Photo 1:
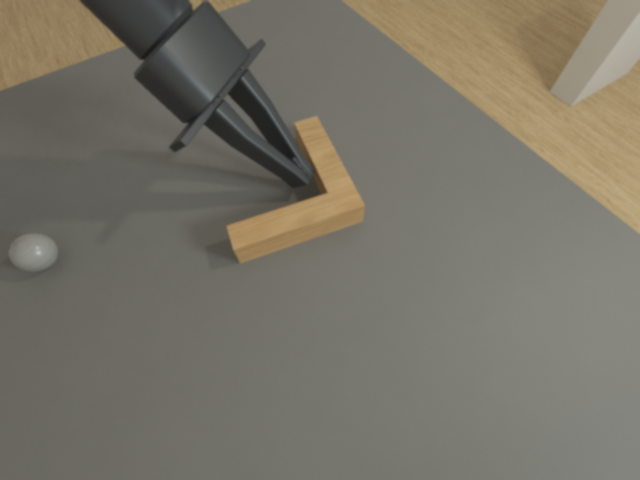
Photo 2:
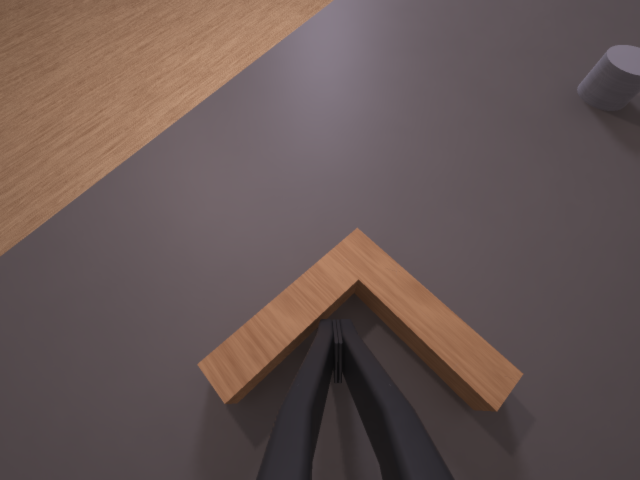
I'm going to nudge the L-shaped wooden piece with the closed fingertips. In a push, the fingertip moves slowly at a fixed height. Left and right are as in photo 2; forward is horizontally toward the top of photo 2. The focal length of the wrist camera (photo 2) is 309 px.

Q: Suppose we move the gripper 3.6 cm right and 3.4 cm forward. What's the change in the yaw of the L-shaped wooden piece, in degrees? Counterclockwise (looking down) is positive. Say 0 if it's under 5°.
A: 0

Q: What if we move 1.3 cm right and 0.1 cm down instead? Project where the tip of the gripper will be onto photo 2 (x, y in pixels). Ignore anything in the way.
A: (357, 337)

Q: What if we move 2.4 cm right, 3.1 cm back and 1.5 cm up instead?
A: (385, 395)

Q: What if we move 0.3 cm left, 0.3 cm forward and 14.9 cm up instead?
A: (362, 157)

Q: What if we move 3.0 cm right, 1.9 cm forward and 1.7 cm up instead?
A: (388, 297)
